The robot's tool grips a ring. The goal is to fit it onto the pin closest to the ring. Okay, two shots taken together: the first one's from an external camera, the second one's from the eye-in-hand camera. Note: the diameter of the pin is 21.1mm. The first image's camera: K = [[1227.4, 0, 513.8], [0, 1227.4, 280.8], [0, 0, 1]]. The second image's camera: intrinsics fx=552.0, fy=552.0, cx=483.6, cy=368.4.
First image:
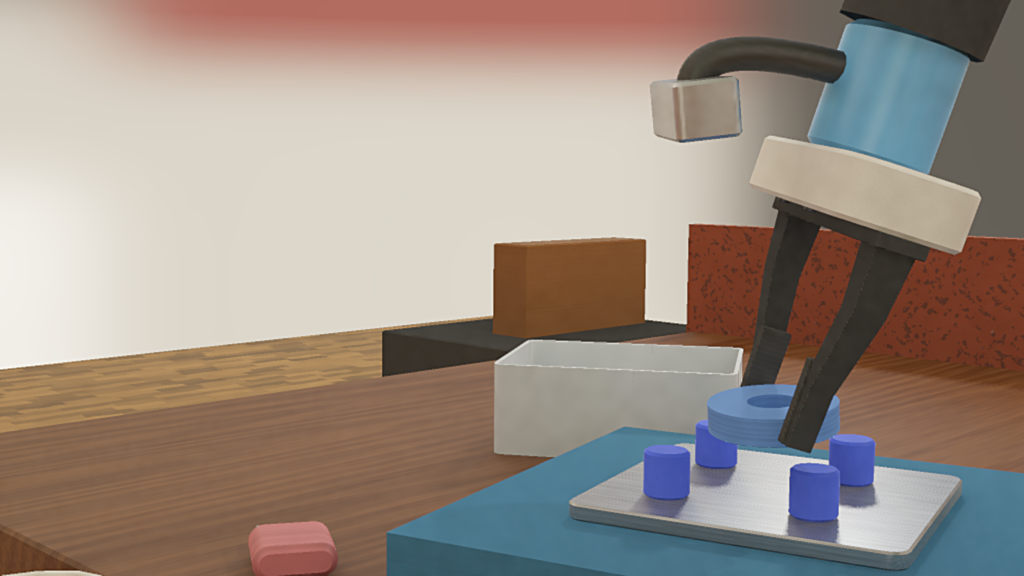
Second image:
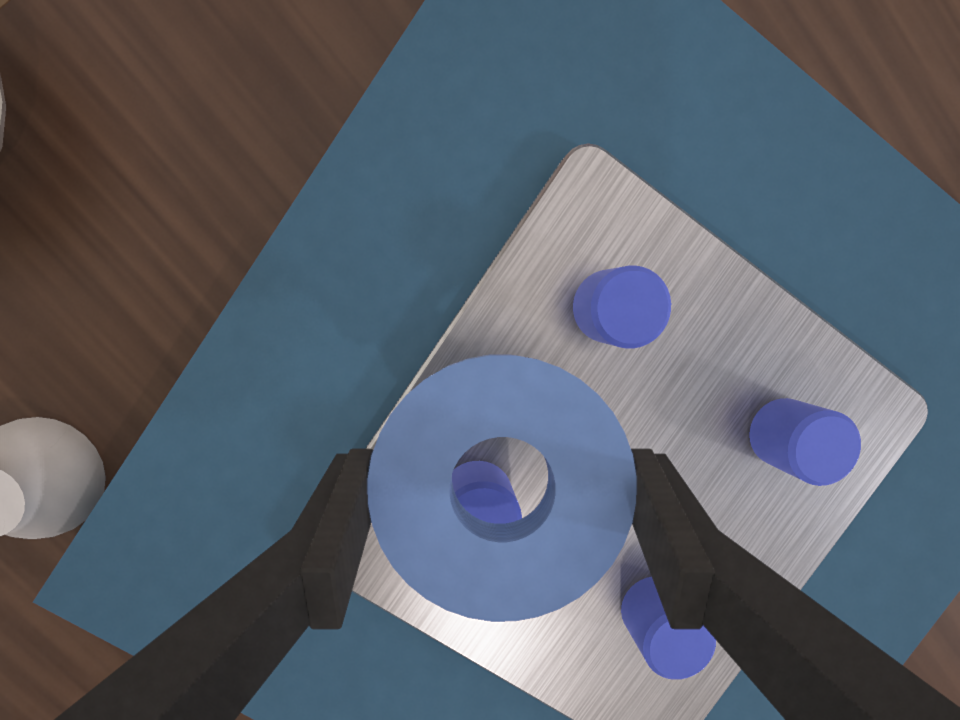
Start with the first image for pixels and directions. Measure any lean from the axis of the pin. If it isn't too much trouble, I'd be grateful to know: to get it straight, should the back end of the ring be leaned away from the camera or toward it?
Away
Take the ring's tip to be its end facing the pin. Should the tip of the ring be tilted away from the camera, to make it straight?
No
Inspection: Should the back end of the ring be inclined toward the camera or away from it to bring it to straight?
The back end should be inclined 5.3° away from the camera.
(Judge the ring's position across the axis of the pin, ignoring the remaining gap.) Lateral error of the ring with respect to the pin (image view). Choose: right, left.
Left
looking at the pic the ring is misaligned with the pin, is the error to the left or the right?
to the left
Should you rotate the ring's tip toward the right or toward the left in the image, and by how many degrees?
Toward the left, 3.3°
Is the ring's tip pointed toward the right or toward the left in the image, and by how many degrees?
Toward the right, 3.3°
